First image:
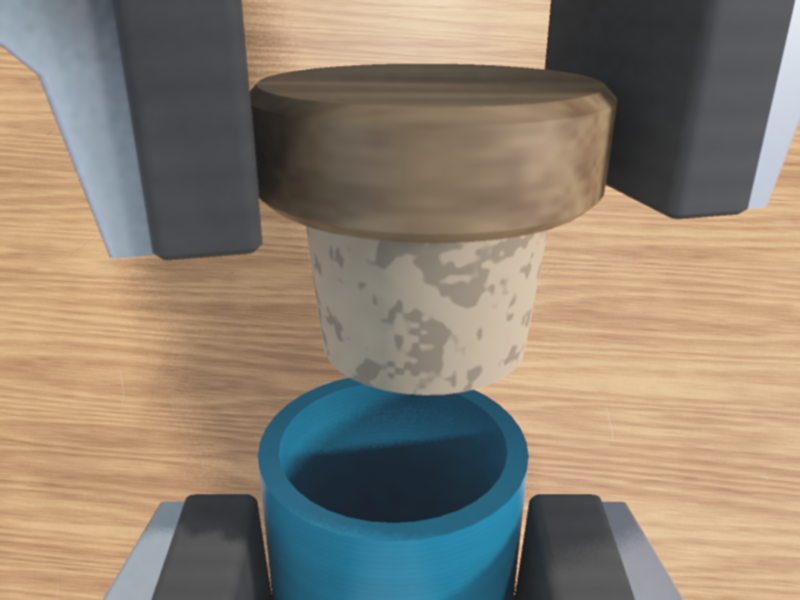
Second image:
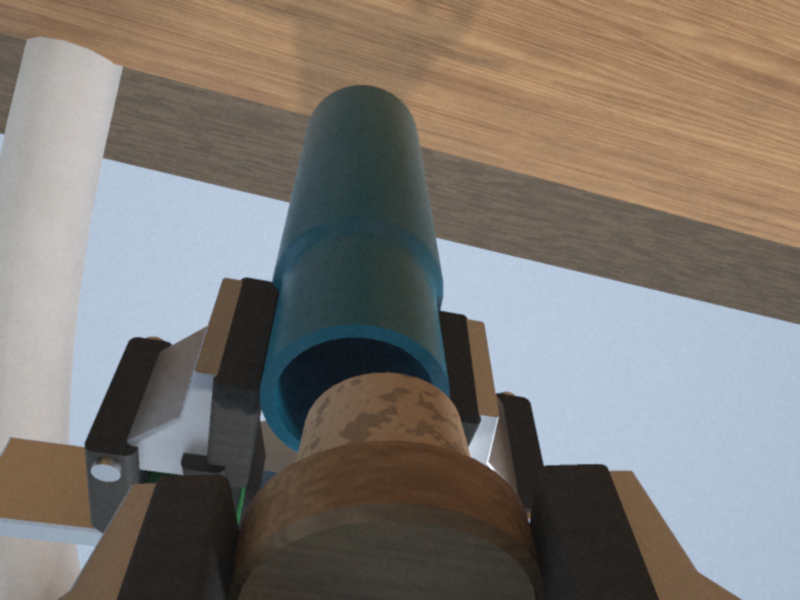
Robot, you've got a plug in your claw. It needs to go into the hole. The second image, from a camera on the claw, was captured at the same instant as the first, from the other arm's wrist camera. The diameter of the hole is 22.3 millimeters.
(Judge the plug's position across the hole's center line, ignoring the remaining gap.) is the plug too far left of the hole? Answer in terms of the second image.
no
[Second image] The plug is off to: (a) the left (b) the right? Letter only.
b
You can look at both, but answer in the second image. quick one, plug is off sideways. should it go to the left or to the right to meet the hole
to the left
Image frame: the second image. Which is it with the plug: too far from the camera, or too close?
Too close to the camera, 3 mm.
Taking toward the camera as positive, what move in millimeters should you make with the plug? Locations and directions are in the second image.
-3 mm
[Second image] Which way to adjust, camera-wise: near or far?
Far.
